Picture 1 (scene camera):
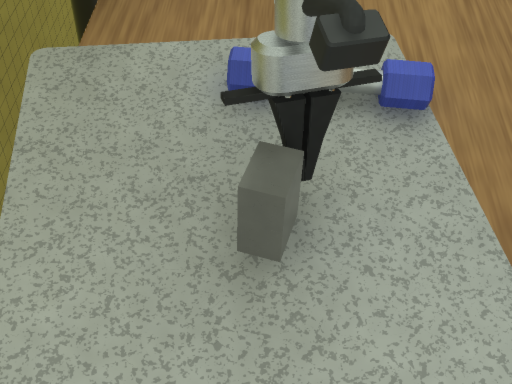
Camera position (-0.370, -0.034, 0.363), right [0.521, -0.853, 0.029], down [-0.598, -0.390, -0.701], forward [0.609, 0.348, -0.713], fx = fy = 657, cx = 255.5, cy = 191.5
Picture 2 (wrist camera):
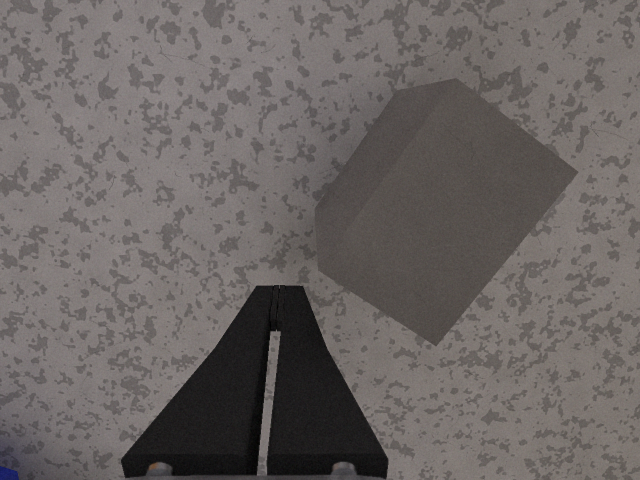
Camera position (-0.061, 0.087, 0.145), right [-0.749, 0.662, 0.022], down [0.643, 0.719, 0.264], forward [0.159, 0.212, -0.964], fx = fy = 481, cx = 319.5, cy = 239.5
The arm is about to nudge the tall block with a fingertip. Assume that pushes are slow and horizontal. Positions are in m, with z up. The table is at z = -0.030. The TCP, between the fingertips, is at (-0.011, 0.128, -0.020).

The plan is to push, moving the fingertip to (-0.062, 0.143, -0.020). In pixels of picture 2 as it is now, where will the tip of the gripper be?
(416, 229)

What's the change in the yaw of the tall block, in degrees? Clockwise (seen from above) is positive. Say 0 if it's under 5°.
-39
